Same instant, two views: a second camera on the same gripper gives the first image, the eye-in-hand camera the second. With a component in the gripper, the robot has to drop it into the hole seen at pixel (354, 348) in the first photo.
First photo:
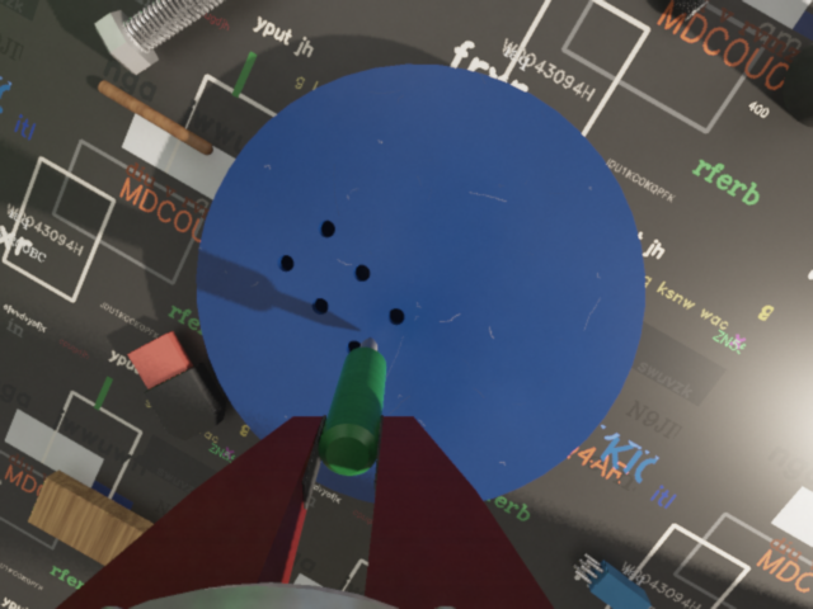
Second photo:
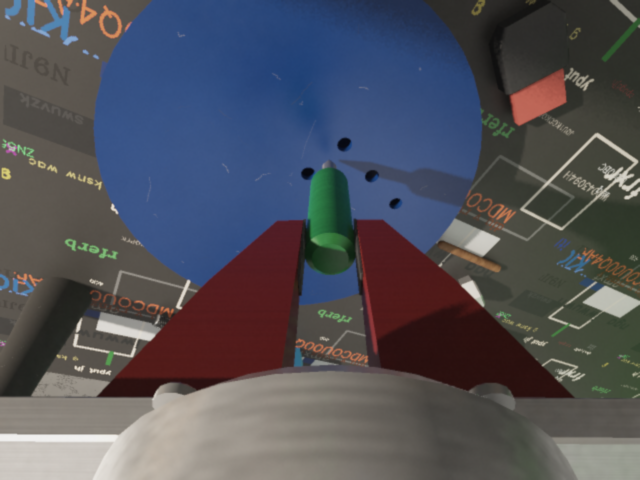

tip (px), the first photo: [370, 337]
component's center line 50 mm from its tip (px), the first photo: [357, 406]
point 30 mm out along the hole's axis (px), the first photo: [333, 374]
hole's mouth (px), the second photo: [344, 144]
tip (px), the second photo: [329, 160]
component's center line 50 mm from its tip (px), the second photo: [329, 218]
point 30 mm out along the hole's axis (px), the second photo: [356, 181]
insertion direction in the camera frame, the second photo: [-0.09, -0.63, 0.77]
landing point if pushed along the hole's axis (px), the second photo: [328, 157]
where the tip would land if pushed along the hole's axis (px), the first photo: [372, 335]

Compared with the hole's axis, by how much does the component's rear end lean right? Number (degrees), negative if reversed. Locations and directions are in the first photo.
6

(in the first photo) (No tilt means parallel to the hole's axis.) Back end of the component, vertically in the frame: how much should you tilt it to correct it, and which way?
7°, up

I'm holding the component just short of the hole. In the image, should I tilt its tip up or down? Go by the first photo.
Down

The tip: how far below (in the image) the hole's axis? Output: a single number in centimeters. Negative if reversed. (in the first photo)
-0.5
